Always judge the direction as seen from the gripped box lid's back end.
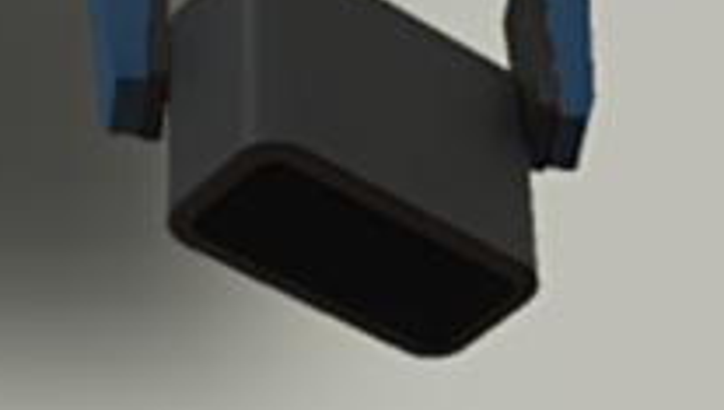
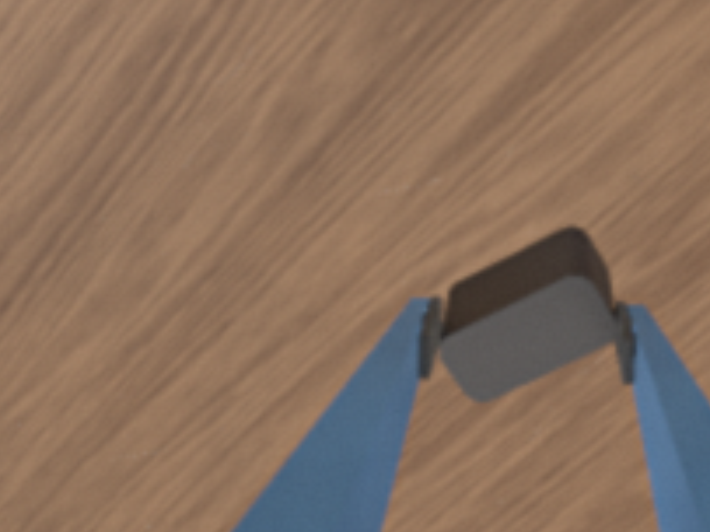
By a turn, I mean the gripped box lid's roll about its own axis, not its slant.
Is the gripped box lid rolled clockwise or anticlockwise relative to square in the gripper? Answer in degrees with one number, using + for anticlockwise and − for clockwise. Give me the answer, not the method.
31
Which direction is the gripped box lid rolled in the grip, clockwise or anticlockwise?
anticlockwise
